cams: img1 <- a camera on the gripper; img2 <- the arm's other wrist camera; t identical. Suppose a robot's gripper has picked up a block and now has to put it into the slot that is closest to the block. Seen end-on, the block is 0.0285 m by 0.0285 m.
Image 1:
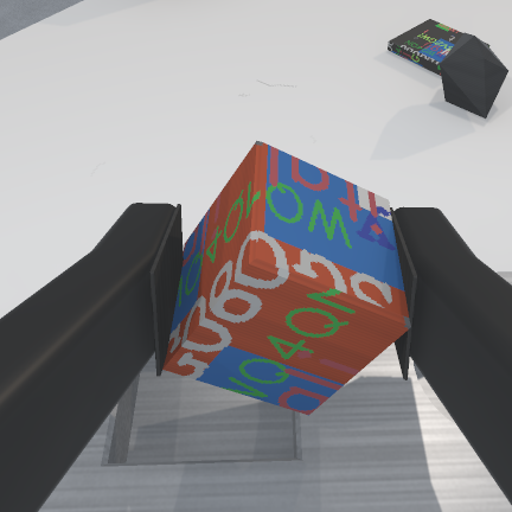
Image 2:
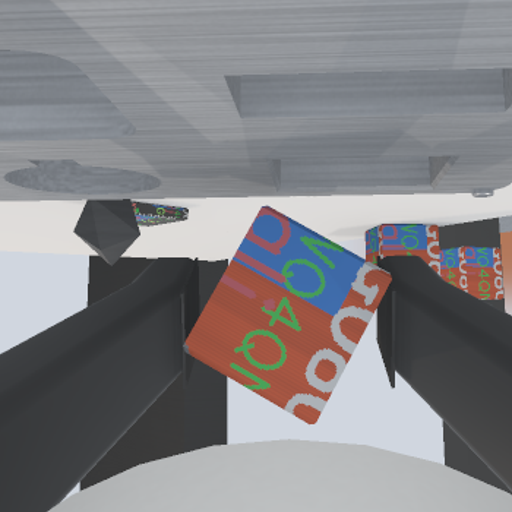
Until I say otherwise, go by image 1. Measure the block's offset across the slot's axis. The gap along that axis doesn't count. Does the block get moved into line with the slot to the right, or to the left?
left
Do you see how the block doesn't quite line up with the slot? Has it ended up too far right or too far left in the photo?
It's ended up too far right.
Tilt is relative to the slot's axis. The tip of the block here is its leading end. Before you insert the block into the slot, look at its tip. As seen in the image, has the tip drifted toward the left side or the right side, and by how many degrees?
The left side, 30 degrees
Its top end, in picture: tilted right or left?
right
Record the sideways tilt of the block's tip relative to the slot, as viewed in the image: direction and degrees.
Left, 30°
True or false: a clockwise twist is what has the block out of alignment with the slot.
True
